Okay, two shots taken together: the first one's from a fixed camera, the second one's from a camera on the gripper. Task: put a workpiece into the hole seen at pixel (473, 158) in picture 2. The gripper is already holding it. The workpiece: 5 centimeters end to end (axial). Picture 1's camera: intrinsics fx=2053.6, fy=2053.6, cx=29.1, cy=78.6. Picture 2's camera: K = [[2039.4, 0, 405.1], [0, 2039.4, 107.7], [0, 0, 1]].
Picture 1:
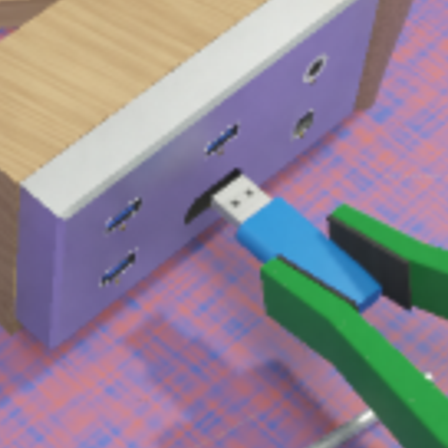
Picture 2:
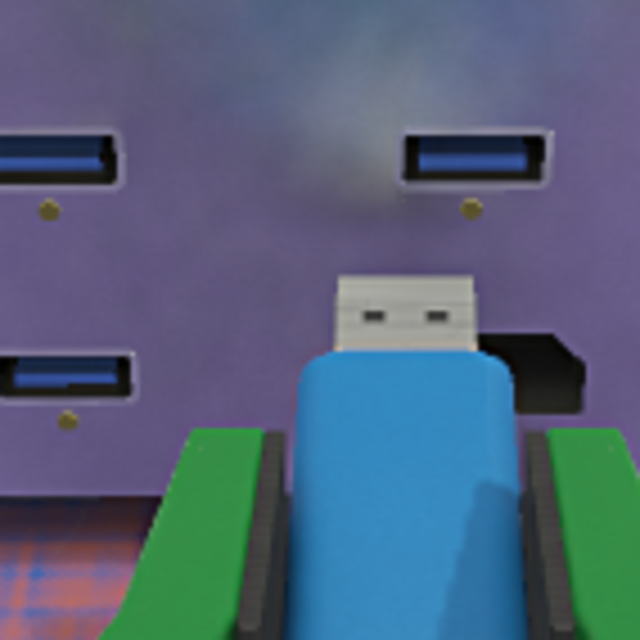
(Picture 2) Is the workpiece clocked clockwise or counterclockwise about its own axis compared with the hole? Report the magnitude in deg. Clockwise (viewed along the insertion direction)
counterclockwise, 1 deg
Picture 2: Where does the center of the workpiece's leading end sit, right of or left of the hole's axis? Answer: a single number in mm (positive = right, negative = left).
-7.0
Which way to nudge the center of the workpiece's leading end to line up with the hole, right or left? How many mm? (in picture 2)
right, 7.0 mm
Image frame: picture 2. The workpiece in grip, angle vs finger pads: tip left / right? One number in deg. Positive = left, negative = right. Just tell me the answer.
0
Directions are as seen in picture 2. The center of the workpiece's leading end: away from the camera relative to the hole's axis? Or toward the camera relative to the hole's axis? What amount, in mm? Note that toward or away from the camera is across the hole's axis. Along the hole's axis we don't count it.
away, 8.2 mm
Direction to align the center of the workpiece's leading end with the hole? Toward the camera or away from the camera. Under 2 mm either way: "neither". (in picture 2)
toward
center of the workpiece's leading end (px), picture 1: (226, 190)
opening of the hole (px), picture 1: (222, 139)
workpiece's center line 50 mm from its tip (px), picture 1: (360, 308)
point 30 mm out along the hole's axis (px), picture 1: (303, 205)
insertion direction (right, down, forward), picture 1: [-0.69, -0.57, 0.45]
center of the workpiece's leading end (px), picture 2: (405, 295)
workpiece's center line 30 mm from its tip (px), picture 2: (405, 541)
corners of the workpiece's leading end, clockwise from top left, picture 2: (337, 275), (473, 275), (472, 315), (338, 315)
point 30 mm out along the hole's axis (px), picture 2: (497, 371)
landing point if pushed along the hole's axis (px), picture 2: (402, 239)
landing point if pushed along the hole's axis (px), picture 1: (203, 171)
